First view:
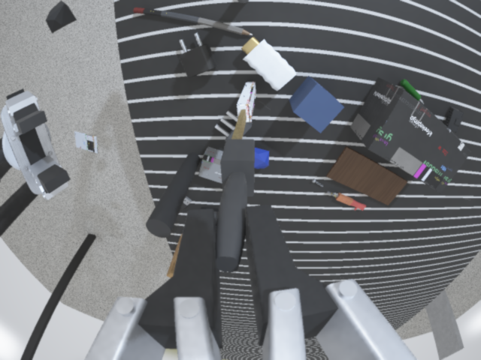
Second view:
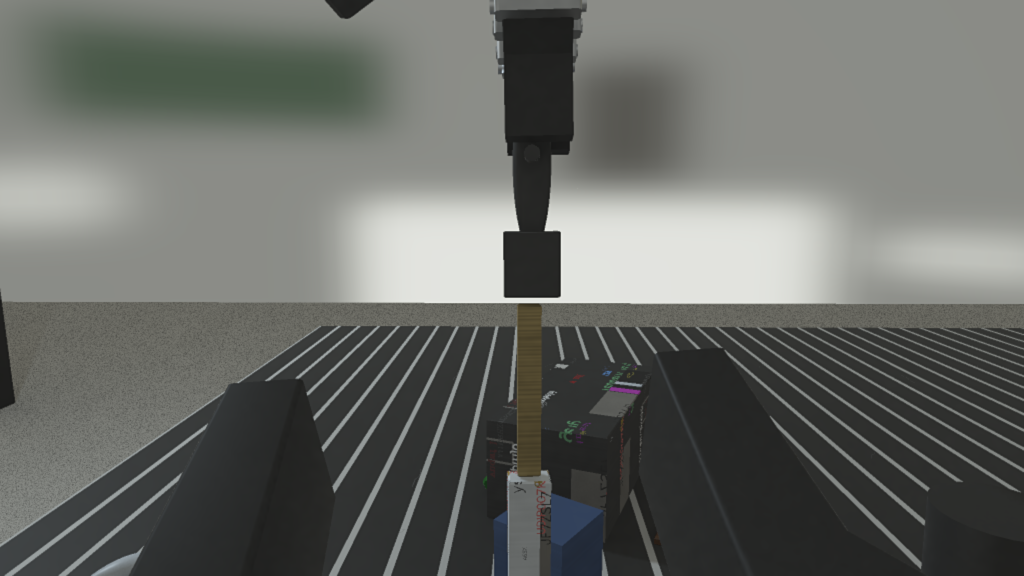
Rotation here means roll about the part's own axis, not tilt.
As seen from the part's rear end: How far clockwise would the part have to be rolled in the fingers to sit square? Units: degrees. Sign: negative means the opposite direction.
0
